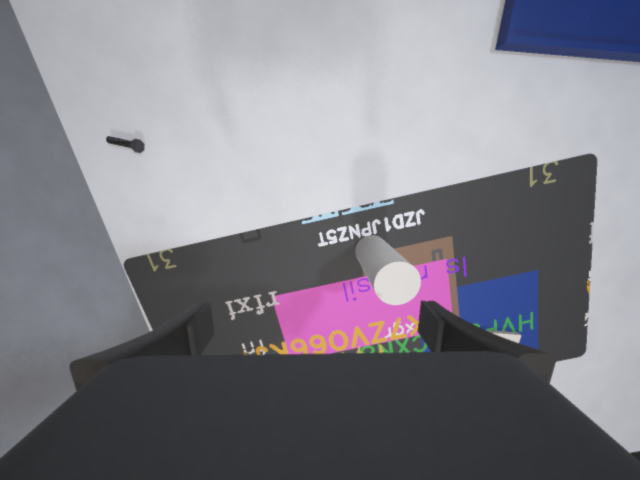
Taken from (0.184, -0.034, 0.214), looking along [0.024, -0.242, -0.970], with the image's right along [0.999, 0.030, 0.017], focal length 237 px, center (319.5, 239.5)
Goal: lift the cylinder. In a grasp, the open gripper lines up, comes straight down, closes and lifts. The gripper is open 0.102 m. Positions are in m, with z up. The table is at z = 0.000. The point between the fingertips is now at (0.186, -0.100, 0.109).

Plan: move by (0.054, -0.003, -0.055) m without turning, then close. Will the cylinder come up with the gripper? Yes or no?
Yes

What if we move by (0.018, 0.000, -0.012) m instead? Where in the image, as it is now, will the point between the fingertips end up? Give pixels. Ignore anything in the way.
(349, 305)
